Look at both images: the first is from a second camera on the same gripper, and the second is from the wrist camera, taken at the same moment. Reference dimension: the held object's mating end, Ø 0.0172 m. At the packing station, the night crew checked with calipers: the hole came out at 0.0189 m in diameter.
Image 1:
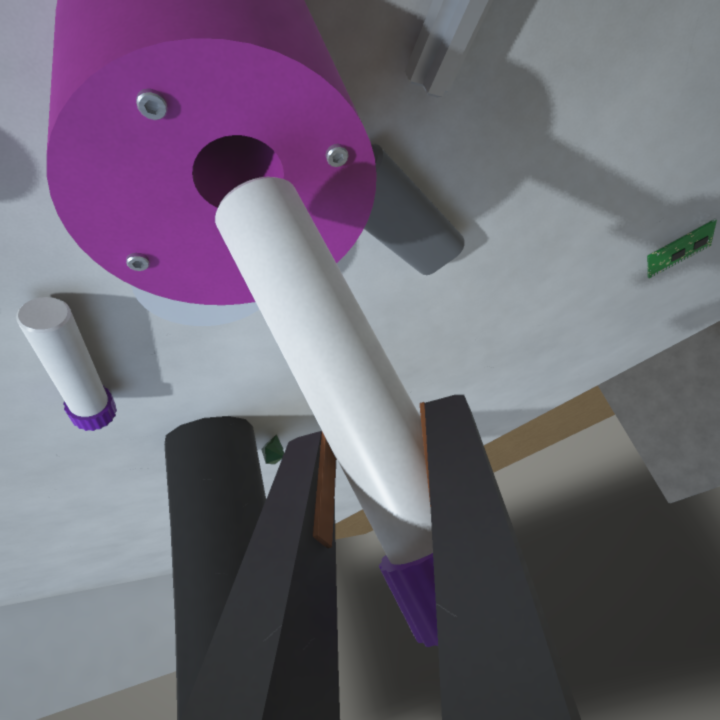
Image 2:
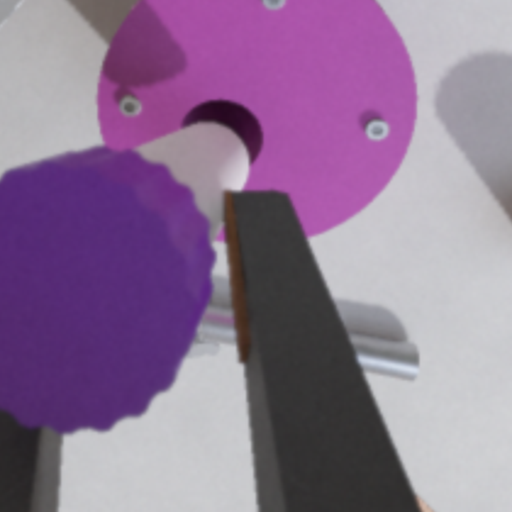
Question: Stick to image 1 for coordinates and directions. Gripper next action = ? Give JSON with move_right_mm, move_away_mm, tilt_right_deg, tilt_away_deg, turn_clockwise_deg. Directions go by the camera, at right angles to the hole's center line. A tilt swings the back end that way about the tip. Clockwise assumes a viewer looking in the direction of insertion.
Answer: {"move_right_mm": -1.7, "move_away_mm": 1.5, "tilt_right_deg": -13, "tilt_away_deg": -17, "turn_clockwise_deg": 0}
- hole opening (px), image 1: [239, 177]
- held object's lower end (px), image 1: [254, 204]
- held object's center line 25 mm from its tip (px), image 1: [311, 311]
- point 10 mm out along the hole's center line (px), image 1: [247, 209]
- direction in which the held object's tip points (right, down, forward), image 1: [-0.47, -0.87, 0.13]
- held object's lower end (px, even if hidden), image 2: [207, 163]
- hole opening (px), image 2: [220, 138]
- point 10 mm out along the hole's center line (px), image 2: [218, 159]
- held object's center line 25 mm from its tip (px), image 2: [187, 181]
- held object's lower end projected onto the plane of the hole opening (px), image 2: [210, 140]
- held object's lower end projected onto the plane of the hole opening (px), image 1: [246, 169]

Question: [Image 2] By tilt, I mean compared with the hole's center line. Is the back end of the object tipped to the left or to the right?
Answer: left

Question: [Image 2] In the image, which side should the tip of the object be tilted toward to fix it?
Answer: Left
